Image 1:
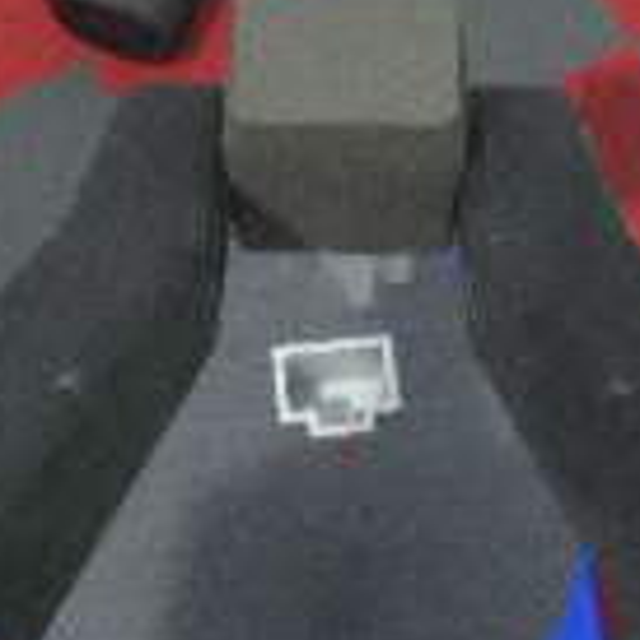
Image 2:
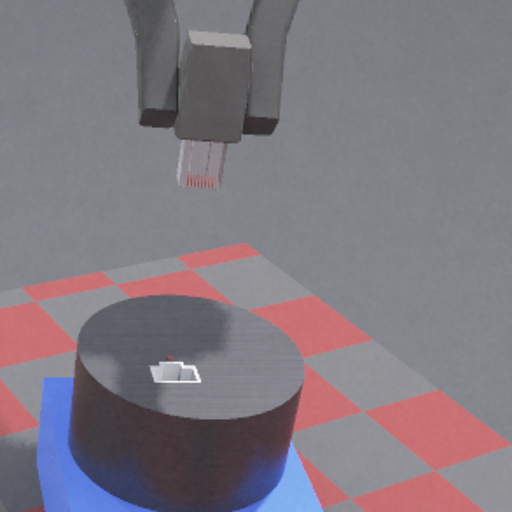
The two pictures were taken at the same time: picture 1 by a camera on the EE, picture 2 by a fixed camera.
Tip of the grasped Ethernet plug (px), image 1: (344, 247)
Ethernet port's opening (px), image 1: (336, 378)
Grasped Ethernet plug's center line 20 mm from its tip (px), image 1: (344, 164)
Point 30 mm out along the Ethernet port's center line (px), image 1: (336, 300)
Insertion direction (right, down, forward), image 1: [0.00, 0.40, 0.91]
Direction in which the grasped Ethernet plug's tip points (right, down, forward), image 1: [0.00, 0.40, 0.91]
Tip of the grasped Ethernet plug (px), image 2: (198, 183)
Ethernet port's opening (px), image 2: (175, 374)
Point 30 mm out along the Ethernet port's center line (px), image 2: (188, 287)
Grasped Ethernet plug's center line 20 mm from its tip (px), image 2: (208, 115)
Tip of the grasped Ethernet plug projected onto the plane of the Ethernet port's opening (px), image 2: (171, 365)
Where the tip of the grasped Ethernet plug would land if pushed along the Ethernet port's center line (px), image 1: (342, 417)

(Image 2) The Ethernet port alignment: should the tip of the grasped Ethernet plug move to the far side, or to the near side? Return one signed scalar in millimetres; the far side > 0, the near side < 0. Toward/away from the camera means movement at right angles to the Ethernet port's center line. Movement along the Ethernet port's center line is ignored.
-4.6

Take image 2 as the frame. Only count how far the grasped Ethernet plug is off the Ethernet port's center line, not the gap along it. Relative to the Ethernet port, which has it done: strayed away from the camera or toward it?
away

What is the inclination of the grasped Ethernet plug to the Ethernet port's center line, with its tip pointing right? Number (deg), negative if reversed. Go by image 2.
0

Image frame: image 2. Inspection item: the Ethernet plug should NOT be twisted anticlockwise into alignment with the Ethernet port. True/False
False

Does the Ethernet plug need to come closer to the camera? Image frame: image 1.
No.

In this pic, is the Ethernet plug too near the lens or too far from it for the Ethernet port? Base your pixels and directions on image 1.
Too near
